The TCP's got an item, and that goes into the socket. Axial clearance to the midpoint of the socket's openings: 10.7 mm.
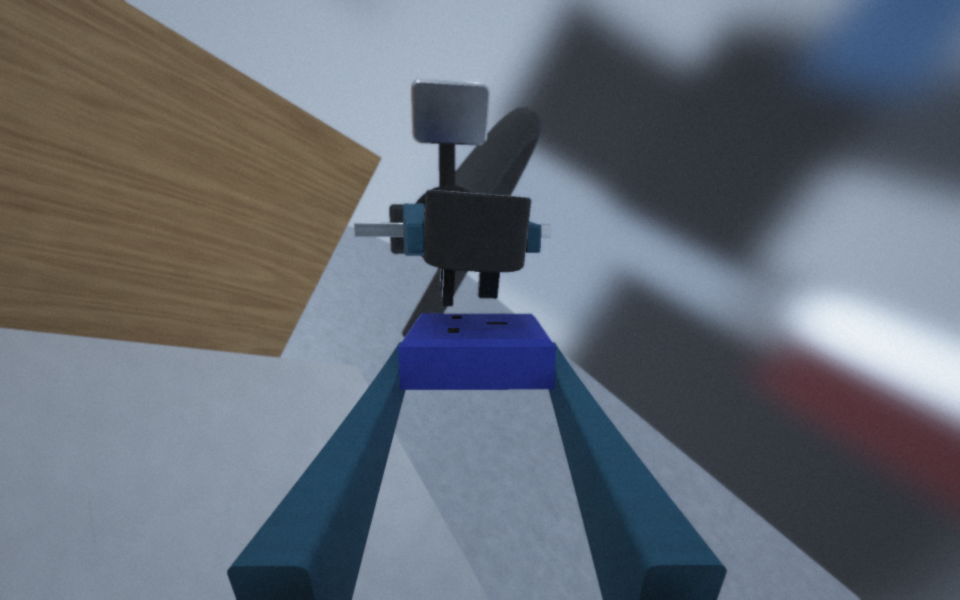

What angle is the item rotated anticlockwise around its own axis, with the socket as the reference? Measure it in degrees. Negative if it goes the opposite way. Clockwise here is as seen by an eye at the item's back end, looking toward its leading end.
8
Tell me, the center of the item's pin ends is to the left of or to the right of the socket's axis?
Left
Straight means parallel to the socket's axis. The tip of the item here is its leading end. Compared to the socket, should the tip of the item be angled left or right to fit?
Right.
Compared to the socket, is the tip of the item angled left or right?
Left.
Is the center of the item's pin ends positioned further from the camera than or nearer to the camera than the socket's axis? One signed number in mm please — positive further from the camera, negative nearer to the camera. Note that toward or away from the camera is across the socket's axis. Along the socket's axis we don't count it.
2
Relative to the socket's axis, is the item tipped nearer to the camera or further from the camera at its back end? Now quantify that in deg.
6 degrees nearer
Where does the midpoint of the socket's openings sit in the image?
[478, 323]
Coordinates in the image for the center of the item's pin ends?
[469, 296]
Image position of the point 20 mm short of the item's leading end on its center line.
[472, 248]
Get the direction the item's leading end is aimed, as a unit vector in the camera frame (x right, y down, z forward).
[-0.08, 0.96, 0.28]
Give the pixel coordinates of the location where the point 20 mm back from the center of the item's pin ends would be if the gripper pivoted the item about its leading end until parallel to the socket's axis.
[468, 247]
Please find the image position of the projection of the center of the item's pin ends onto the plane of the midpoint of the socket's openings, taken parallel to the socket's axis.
[469, 322]
